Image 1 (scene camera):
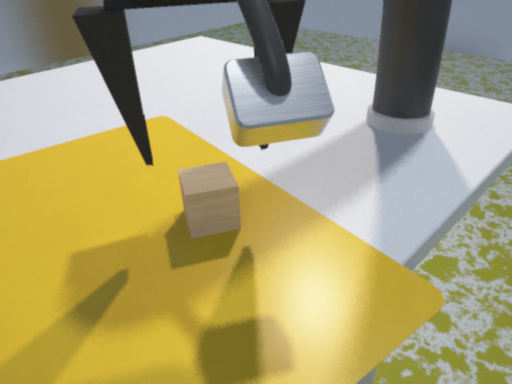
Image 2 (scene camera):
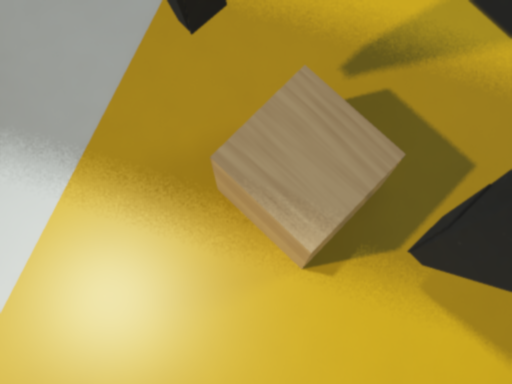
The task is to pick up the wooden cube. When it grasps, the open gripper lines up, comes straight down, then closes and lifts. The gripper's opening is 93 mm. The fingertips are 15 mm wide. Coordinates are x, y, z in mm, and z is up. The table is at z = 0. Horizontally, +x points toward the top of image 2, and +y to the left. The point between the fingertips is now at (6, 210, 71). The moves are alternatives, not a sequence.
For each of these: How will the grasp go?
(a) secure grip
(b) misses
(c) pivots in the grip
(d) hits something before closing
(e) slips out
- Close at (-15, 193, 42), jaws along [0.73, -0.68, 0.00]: a
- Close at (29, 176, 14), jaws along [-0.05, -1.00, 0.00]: d
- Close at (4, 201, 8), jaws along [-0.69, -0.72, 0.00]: a
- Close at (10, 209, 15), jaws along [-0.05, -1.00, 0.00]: a
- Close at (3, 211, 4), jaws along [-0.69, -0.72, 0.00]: a
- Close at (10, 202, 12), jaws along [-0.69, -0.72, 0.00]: a
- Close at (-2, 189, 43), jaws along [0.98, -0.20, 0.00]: e
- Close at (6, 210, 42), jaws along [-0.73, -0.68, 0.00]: a
